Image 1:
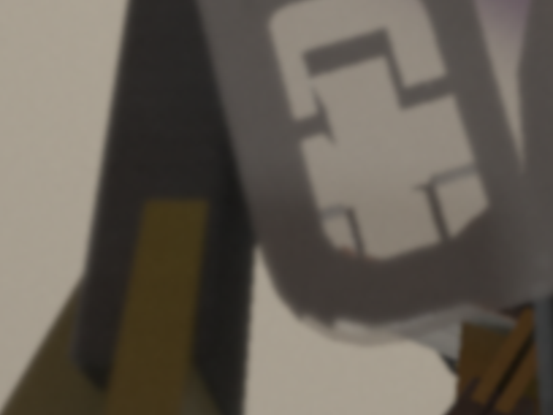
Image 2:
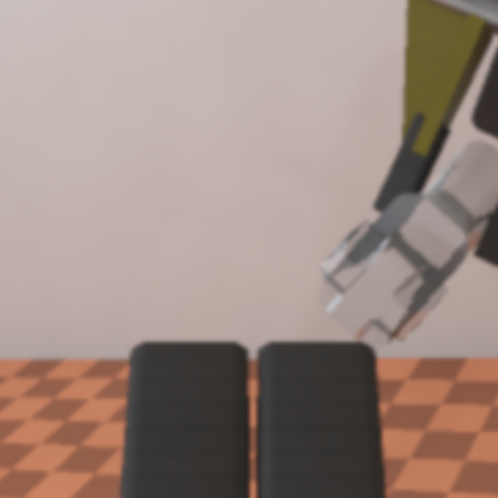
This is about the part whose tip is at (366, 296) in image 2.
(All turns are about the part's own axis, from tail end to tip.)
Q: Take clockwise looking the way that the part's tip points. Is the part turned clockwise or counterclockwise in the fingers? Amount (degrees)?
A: 17° counterclockwise
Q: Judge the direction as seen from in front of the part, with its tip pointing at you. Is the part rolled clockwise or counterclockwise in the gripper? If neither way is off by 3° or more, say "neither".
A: Clockwise
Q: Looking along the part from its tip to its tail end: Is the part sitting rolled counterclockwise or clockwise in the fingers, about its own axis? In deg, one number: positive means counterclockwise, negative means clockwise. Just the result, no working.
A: -17
